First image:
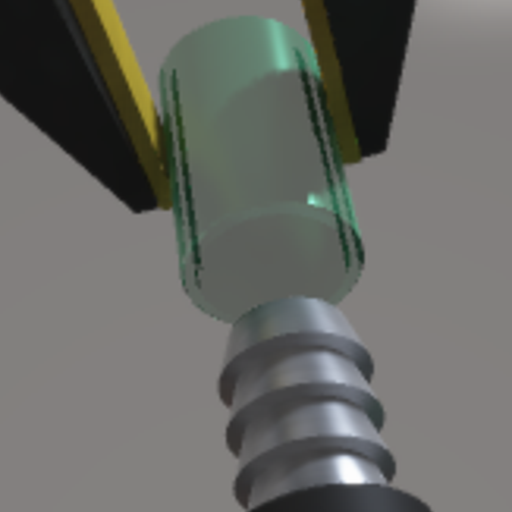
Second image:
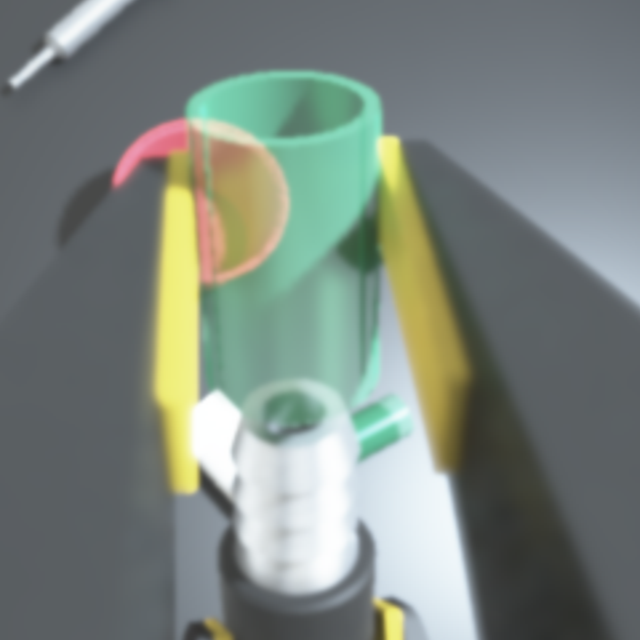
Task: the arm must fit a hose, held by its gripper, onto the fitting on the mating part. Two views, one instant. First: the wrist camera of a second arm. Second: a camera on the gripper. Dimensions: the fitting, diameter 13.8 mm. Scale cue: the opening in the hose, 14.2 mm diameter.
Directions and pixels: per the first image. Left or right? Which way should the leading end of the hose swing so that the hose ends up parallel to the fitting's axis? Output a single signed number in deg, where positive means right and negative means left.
0
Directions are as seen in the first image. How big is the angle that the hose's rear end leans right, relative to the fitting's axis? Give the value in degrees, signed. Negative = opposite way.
0
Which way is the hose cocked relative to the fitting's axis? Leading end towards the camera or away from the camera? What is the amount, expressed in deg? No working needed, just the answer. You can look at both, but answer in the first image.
4° towards
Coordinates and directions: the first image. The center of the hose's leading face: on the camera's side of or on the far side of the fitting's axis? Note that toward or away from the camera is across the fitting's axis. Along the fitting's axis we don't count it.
Camera's side
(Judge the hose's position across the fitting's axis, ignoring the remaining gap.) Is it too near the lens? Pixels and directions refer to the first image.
Yes
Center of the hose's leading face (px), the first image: (273, 269)
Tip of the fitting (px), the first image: (287, 334)
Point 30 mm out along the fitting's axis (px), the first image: (244, 108)
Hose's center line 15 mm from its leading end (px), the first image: (254, 162)
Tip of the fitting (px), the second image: (293, 412)
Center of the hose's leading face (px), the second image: (292, 374)
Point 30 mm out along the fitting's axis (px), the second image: (284, 155)
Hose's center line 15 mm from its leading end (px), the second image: (287, 241)
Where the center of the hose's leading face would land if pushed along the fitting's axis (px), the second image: (293, 423)
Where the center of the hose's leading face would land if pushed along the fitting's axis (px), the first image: (283, 324)
